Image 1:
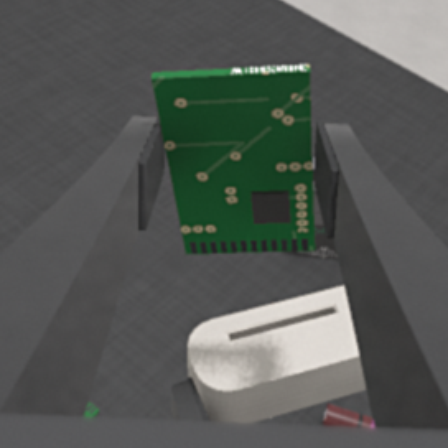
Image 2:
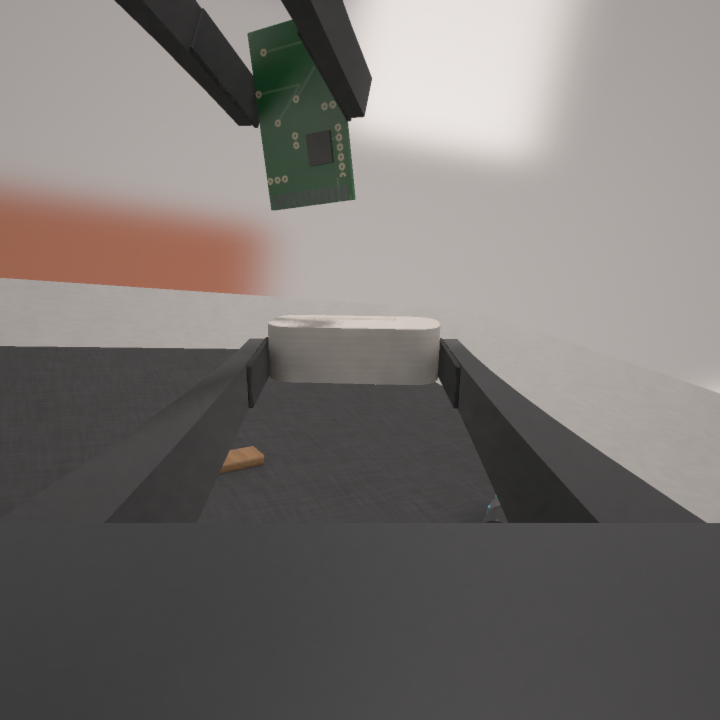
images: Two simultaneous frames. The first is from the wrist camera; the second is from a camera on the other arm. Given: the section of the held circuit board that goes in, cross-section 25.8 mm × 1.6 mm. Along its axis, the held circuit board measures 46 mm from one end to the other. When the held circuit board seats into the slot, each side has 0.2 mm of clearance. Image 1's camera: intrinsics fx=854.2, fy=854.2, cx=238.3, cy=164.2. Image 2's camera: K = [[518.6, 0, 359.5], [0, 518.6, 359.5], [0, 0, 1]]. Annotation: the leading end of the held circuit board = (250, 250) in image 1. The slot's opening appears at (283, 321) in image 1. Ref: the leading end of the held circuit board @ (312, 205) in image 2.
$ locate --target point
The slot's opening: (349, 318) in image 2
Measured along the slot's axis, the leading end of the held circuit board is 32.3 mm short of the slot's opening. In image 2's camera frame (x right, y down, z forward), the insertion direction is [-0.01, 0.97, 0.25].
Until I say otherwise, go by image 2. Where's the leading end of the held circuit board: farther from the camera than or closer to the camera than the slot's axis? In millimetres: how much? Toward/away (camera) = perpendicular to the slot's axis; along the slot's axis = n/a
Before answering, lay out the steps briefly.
Image 2: leading end at (312, 205), slot at (349, 318)
Image 1: leading end at (250, 250), slot at (283, 321)
Let g be the gap along the axis, d the offset away from image 2's camera, and s the offset to the right in image 2
s ≈ -10.6 mm
In image 2 it looks 31.4 mm out along the axis: 0.98 g + 0.17 d + 0.01 s = 31.4
In image 1 it looks 13.2 mm out along the axis: 0.59 g + 0.69 d + 0.42 s = 13.2
Solving: g = 32.5 mm, d = -2.2 mm
So: Closer, 2.2 mm

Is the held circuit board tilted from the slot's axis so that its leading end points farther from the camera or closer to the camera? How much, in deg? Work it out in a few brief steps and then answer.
If it were straight, the held circuit board would be seen about 92° from end-on
It's seen about 94° from end-on
Its tail end leans 94 - 92 = 2° farther from the camera, so its leading end points closer to the camera
So: Closer, 2 deg

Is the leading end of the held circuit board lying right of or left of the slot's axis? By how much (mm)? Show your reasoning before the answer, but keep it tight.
Leading end at (312, 205), slot at (349, 318)
Gap along the axis ≈ 32.3 mm
Pushed straight in, it lands at (313, 319)
Its miss has a component of 36.0 px left
Scale that way ≈ 3.38 px/mm
Offset = 36.0 / 3.38 = 10.7 mm
So: Left, 10.7 mm

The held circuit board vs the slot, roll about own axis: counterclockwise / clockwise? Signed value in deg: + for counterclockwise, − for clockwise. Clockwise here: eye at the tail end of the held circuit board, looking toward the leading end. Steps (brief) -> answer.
Across its leading end, its midline runs from (272, 210) to (354, 199)
Matched to the slot, that would run from (266, 210) to (358, 200)
So it's rolled about 20° clockwise
So: -20
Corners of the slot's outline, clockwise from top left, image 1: (227, 332), (333, 304), (336, 311), (230, 339)
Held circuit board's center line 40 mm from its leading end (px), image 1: (233, 98)
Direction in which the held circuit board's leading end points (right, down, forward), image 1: [0.08, 0.71, 0.70]
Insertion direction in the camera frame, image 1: [-0.03, 0.72, 0.69]
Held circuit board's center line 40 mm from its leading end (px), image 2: (293, 45)
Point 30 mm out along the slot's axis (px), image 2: (350, 214)
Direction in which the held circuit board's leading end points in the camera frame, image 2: [0.10, 0.97, 0.23]
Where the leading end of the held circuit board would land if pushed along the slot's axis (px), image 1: (245, 343)

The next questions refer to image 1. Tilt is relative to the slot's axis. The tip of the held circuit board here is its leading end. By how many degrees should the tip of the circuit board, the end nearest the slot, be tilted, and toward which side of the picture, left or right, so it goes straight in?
6° to the left

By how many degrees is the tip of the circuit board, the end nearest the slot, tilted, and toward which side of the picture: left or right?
6° to the right
